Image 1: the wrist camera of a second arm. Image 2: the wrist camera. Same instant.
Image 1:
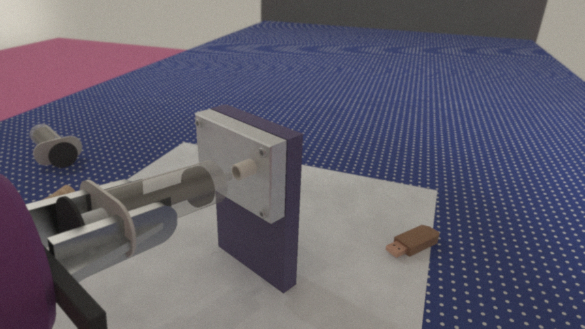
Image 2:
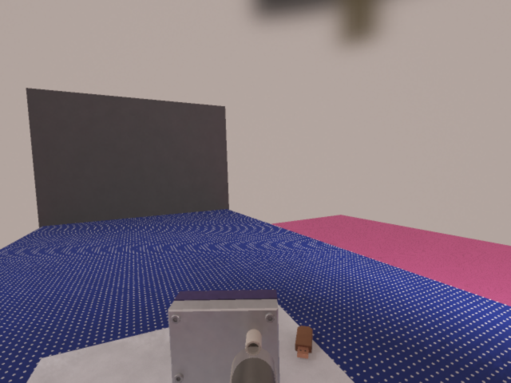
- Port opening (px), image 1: (236, 172)
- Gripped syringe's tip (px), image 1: (229, 175)
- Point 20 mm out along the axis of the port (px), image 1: (208, 184)
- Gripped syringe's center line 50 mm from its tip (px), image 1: (151, 202)
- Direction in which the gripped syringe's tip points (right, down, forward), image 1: [0.66, -0.23, 0.72]
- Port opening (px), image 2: (253, 348)
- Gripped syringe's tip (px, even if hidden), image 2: (253, 354)
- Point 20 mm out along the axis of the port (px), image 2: (251, 374)
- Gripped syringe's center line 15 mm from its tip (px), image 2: (253, 372)
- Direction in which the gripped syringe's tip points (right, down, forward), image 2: [-0.01, 0.02, 1.00]
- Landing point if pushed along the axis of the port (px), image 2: (253, 348)
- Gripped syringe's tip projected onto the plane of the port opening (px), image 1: (236, 173)
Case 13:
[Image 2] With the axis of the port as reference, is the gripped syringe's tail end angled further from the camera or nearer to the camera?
Nearer
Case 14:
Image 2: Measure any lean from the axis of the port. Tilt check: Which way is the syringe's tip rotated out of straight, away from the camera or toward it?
The tip is rotated 5° away from the camera.
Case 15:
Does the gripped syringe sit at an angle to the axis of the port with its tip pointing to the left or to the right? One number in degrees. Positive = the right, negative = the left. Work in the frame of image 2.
-2
